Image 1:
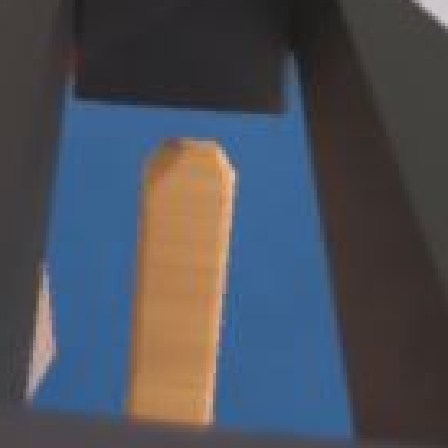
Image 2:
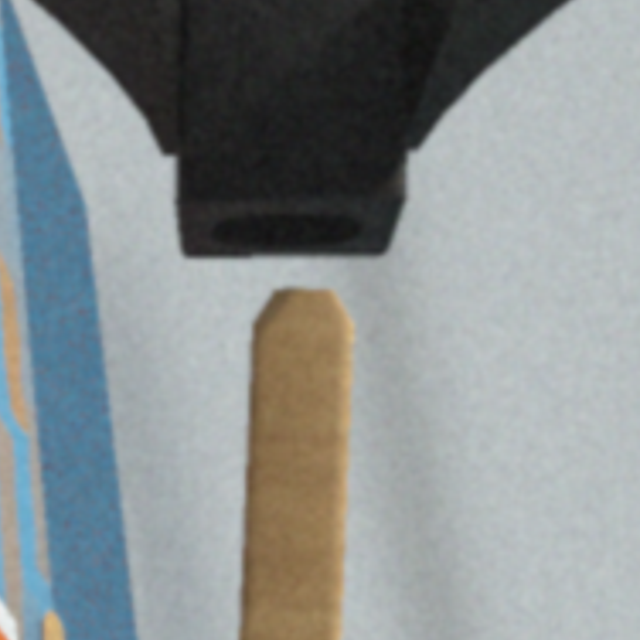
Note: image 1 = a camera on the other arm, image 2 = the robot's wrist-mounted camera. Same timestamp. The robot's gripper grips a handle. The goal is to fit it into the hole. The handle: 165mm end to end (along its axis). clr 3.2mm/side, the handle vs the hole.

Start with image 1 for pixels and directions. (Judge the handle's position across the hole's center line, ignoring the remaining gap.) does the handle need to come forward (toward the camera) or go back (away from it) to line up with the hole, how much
back, 3.5 mm
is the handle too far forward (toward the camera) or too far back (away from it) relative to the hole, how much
too far forward, 3.5 mm
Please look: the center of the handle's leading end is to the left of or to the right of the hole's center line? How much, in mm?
Right, 2.4 mm
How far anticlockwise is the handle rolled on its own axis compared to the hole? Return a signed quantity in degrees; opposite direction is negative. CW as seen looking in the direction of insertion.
0.0
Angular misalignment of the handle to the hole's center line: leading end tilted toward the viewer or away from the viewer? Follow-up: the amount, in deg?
Away, 0.1°
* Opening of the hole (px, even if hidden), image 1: (178, 71)
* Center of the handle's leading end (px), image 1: (191, 145)
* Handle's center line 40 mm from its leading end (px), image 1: (170, 385)
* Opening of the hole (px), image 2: (286, 231)
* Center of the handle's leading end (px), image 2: (303, 291)
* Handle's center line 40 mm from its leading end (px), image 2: (290, 624)
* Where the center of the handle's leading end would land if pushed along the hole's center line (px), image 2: (305, 219)
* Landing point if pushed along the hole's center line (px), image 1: (195, 87)
